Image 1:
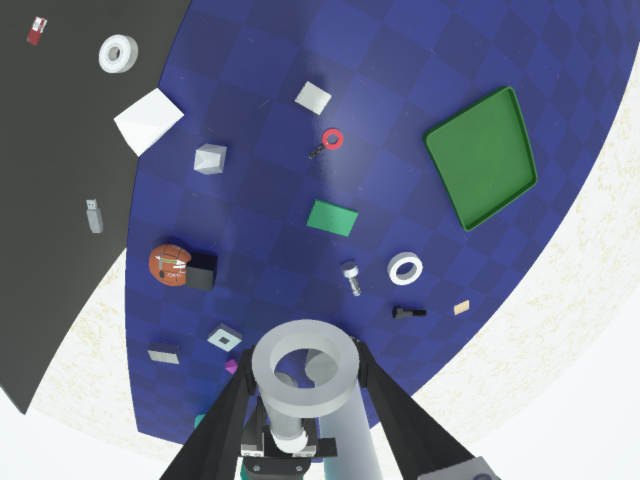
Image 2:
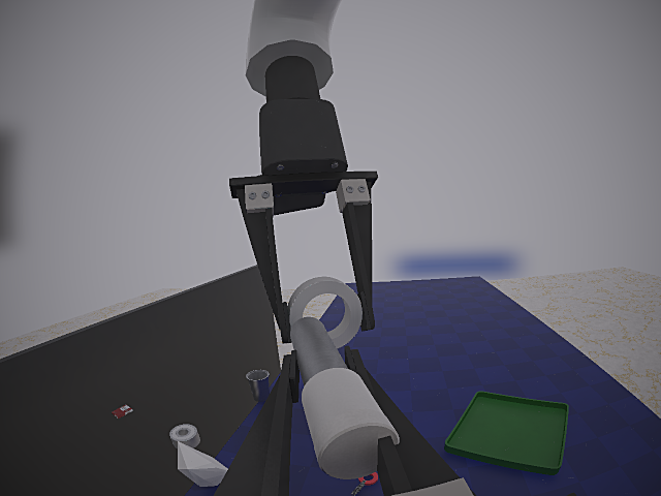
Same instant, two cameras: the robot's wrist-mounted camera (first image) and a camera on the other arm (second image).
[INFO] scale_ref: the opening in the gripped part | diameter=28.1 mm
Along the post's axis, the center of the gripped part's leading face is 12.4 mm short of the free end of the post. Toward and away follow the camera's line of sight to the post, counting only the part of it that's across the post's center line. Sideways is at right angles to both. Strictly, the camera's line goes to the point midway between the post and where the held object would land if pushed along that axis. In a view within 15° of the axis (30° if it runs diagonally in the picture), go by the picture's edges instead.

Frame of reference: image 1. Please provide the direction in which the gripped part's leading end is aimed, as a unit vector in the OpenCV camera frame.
[-0.01, 0.85, 0.52]

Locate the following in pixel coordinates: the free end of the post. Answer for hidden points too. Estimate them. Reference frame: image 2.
(307, 331)

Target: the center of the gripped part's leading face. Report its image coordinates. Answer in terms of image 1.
(306, 373)

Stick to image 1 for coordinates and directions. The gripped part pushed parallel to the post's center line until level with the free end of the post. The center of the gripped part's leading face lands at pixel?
(307, 386)

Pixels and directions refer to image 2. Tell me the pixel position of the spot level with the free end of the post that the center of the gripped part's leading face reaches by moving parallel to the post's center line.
(332, 325)

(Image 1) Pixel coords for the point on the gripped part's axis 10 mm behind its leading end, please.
(305, 361)

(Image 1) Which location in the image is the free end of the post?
(277, 385)

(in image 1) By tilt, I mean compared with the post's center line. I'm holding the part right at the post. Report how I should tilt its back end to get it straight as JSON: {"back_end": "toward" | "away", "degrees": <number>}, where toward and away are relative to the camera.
{"back_end": "toward", "degrees": 2}

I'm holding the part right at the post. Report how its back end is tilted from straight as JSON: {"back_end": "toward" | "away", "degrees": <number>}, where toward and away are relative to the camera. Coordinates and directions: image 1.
{"back_end": "away", "degrees": 2}

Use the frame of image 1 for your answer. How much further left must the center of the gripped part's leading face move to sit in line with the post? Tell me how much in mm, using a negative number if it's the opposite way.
13

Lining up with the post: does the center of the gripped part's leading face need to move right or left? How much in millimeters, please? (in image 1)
13 mm left

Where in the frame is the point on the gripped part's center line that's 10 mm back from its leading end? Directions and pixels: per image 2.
(323, 312)

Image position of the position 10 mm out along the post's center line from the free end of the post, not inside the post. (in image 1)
(275, 375)

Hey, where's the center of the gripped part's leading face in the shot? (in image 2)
(327, 317)
